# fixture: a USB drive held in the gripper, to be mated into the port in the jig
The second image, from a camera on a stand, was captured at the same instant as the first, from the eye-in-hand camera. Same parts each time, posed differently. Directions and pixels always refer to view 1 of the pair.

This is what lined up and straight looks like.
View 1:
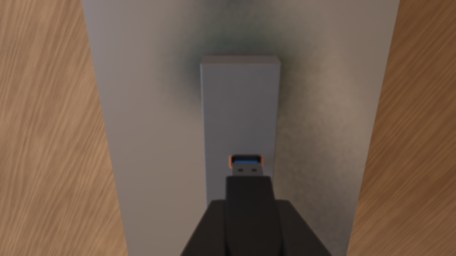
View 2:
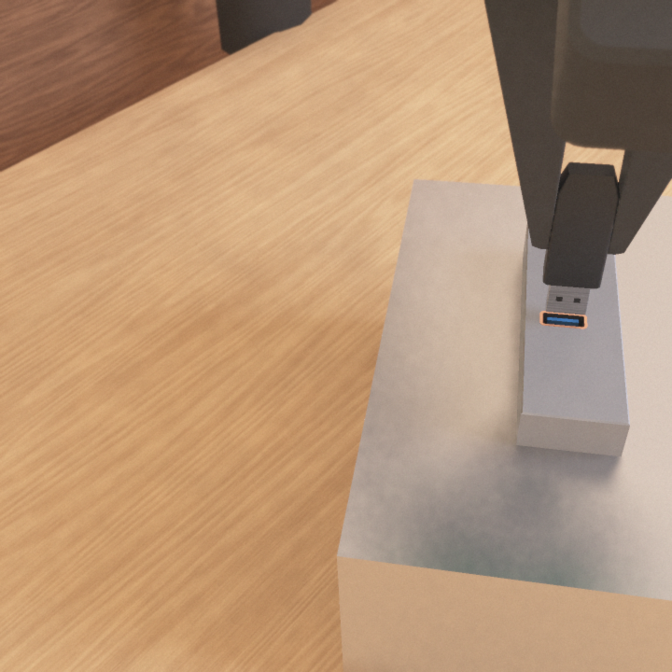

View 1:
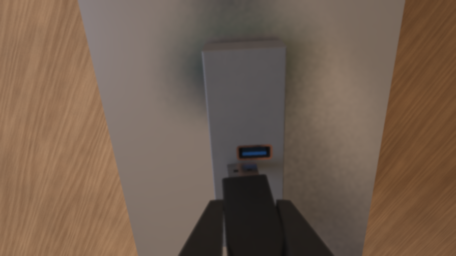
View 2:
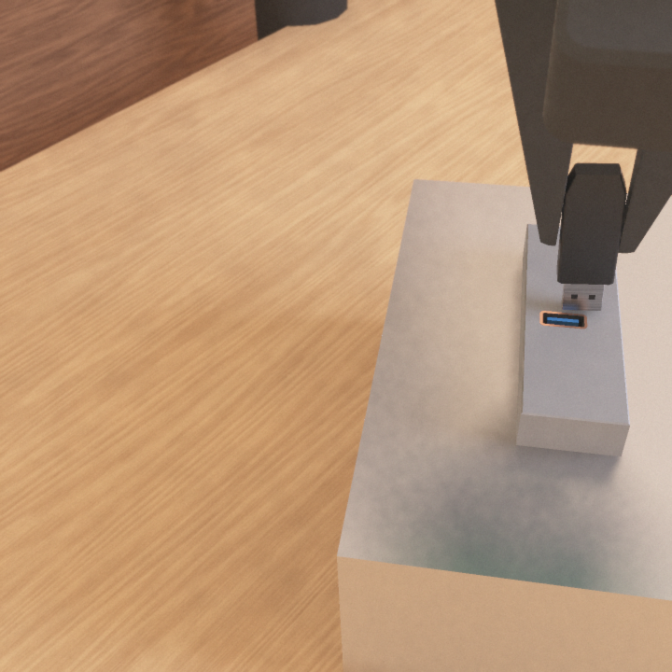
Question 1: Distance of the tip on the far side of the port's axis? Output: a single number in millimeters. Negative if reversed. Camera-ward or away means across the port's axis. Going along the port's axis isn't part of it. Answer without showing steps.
5.8
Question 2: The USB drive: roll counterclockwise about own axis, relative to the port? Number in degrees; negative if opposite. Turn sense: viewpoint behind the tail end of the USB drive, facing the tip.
1.0
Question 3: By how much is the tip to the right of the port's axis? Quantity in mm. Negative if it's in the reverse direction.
-5.7
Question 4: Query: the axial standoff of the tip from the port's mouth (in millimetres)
1.0
